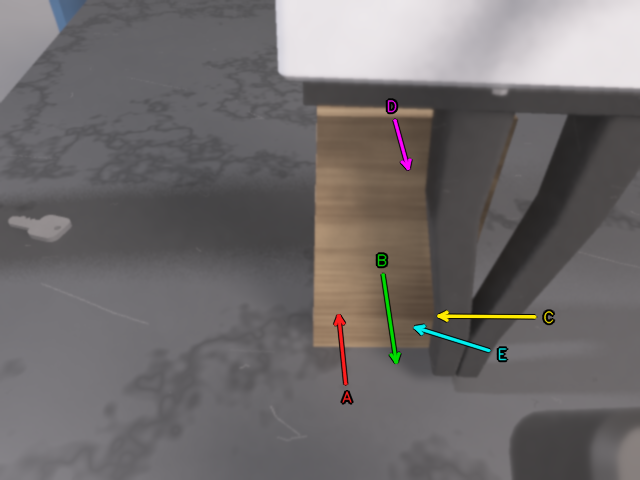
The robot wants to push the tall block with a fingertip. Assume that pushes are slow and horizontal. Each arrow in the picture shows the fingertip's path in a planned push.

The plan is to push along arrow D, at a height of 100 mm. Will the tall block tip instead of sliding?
Yes.
